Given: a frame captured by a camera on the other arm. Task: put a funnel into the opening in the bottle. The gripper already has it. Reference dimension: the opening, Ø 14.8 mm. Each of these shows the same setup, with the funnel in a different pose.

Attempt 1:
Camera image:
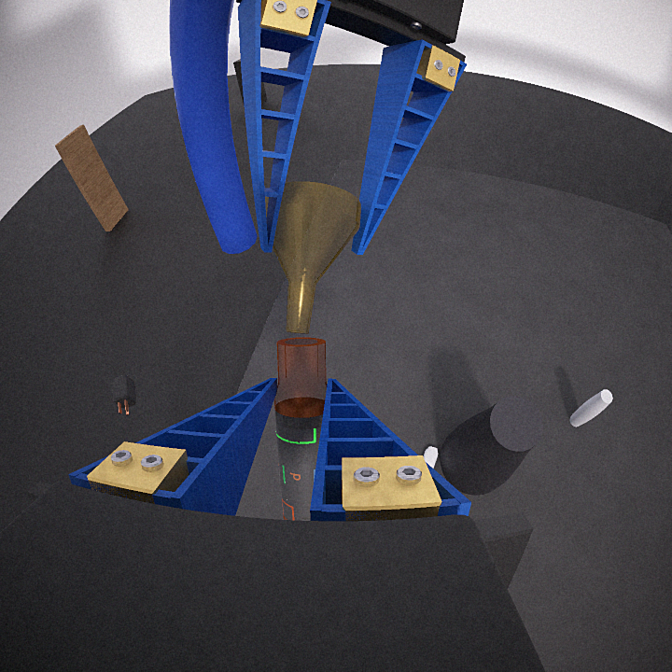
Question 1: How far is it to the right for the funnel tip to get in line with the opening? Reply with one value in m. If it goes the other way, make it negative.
+0.0017

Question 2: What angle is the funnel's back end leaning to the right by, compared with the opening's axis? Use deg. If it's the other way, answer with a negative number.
+6.4

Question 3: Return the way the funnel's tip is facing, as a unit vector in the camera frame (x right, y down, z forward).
[-0.09, 0.99, -0.05]

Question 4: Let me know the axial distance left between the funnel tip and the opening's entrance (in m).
0.0039

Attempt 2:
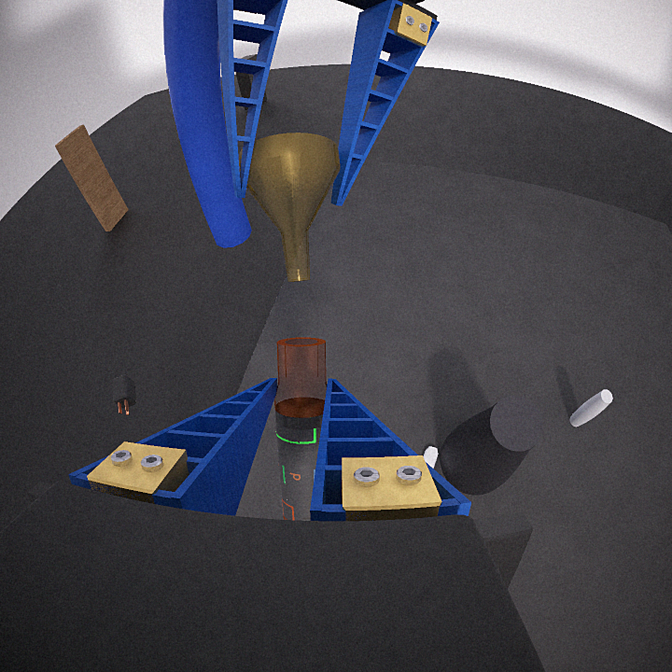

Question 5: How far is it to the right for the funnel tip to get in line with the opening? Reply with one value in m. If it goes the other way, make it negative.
+0.0007

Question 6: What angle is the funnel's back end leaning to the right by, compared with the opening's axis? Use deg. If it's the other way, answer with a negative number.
-5.2

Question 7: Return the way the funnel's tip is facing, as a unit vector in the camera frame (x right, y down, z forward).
[0.09, 0.99, 0.12]

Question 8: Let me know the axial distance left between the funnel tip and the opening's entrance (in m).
0.0266

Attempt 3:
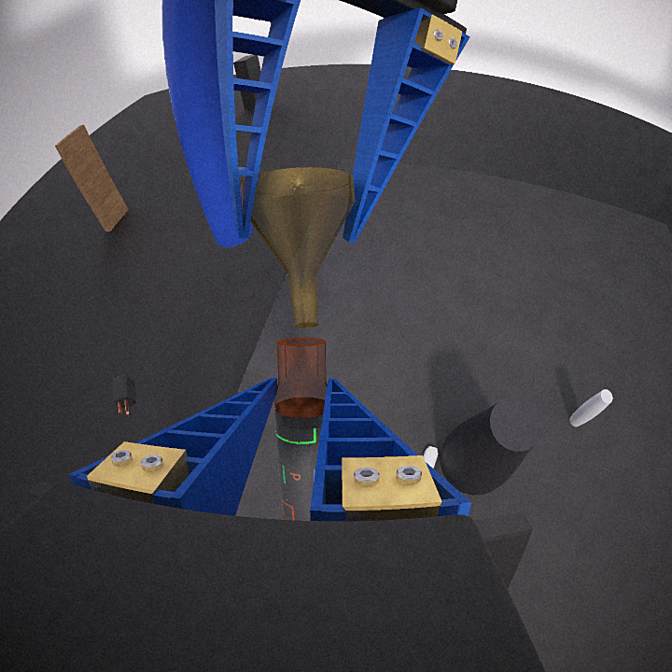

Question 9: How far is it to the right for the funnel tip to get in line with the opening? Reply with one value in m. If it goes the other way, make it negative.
-0.0023

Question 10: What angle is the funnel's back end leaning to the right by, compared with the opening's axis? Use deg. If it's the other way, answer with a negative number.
-3.6

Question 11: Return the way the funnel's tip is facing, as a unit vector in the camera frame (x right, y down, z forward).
[0.06, 0.98, 0.19]

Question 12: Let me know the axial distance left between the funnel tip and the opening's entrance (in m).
0.0078

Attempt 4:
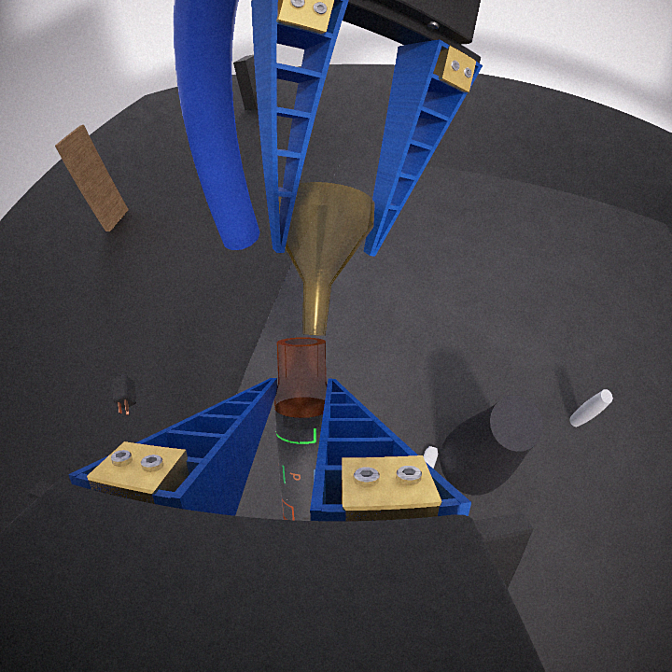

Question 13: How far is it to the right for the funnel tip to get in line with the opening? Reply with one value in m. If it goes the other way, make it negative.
-0.0056

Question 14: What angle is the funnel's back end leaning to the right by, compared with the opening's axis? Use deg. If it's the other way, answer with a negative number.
+4.5

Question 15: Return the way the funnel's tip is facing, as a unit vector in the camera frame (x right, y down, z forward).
[-0.07, 1.00, -0.01]

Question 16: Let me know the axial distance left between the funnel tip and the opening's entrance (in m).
0.0031

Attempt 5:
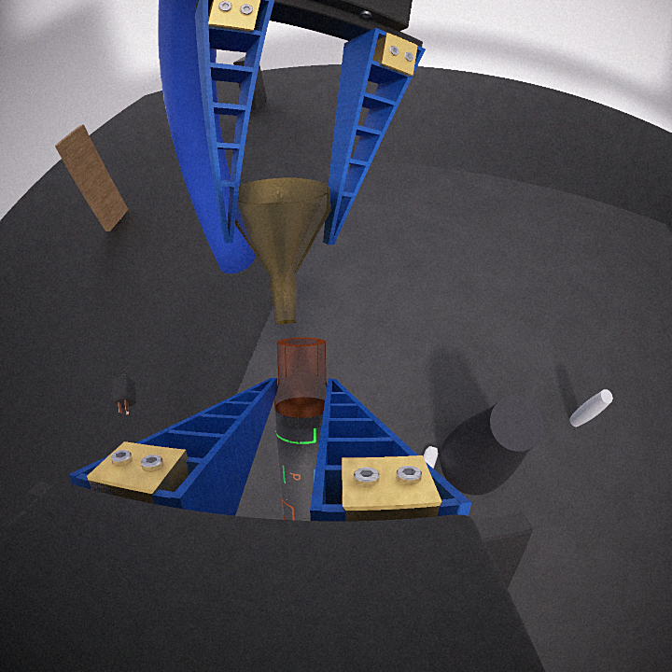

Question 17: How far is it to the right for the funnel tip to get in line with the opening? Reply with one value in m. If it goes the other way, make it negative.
+0.0066

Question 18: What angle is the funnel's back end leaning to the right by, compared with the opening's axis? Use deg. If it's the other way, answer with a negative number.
-3.0

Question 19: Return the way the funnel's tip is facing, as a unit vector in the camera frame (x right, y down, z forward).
[0.05, 0.99, 0.14]

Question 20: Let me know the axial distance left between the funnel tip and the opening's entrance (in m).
0.0075

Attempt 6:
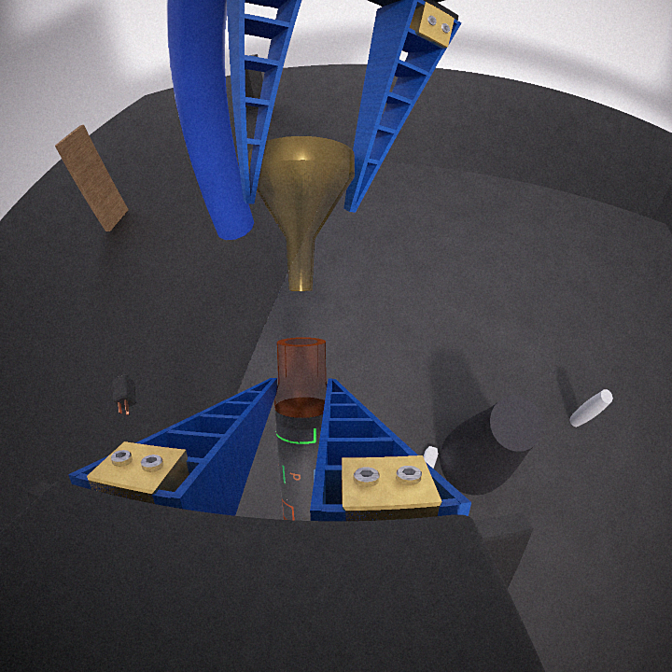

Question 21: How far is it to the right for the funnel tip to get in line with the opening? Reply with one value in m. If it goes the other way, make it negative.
0.0000

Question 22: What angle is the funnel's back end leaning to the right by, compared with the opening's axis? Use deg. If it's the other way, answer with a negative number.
0.0

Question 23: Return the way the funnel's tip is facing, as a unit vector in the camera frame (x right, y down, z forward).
[0.00, 0.99, 0.15]

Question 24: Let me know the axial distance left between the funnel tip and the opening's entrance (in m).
0.0225

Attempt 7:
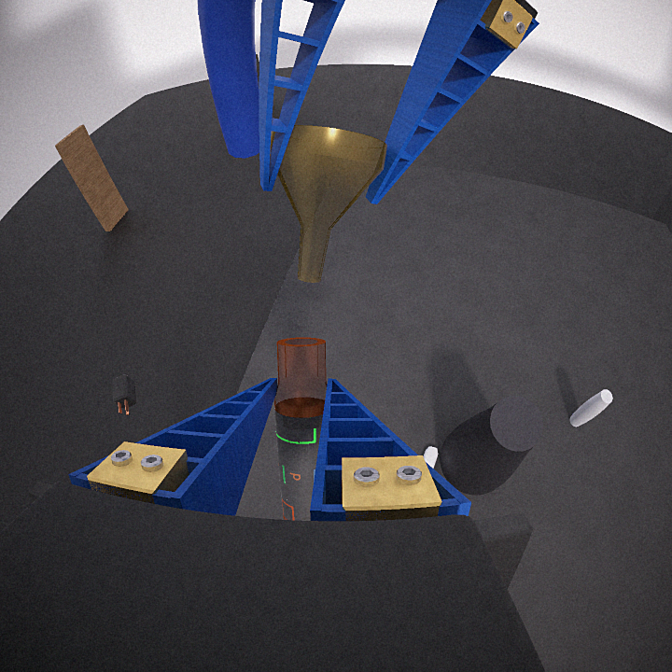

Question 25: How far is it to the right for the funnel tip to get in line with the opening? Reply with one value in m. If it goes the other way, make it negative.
-0.0037

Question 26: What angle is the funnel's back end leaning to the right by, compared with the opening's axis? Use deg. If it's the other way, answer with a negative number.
+7.1

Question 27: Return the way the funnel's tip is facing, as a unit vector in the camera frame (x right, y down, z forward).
[-0.15, 0.91, 0.39]

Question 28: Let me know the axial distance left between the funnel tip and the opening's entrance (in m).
0.0274

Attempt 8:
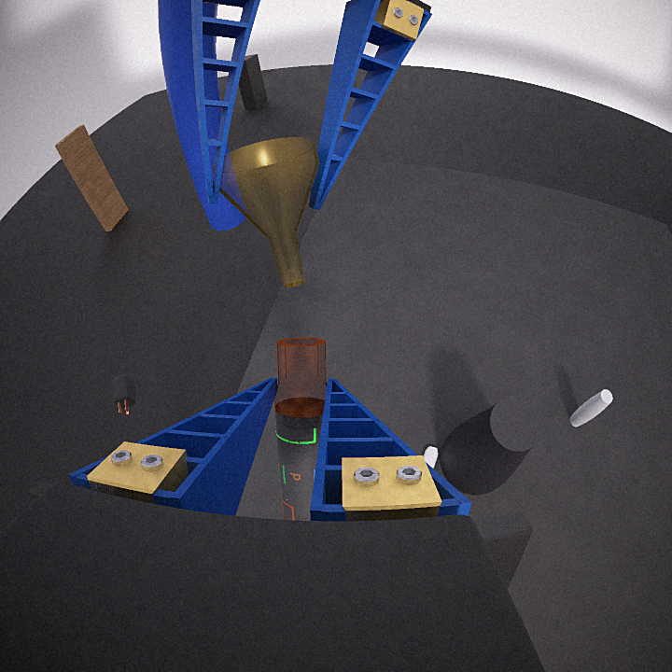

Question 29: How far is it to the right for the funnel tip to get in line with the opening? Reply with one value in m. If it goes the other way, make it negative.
+0.0027

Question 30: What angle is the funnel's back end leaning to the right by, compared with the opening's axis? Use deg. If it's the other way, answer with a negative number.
-13.5

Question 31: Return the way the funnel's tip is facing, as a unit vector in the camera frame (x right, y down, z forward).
[0.22, 0.93, 0.28]

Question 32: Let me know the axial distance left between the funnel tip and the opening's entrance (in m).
0.0248
